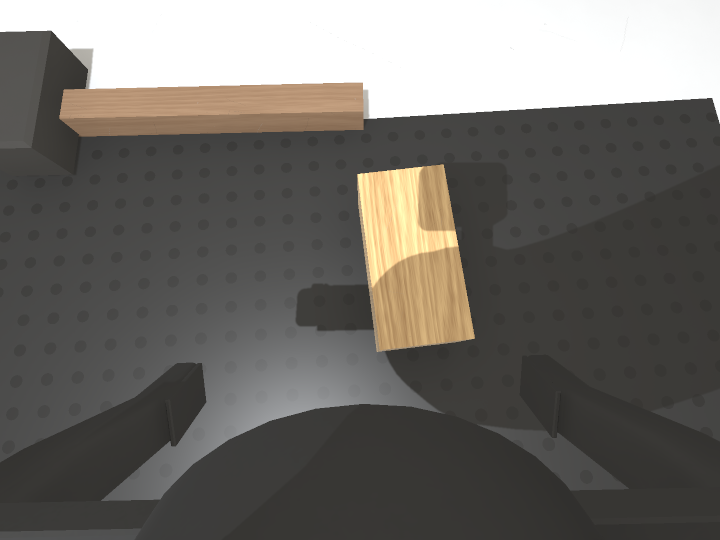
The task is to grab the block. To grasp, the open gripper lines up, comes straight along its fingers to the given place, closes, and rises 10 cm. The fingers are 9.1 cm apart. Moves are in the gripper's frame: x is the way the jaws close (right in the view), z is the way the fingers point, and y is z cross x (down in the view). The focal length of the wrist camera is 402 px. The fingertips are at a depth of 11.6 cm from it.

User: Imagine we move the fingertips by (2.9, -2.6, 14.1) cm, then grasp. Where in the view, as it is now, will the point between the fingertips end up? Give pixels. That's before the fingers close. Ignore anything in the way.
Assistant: (406, 229)

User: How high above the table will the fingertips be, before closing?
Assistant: 2.2 cm

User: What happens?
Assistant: It's held firmly, and lifts cleanly.
